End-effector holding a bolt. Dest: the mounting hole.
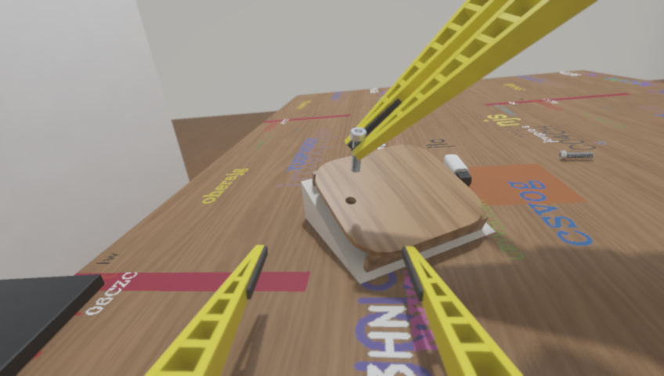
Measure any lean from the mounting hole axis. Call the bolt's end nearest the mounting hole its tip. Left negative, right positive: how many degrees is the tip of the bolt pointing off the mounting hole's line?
2°

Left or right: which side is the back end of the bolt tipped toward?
Left

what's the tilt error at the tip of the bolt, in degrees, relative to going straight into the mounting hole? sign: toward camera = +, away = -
+5°

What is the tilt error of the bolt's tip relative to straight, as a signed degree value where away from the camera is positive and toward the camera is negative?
-5°
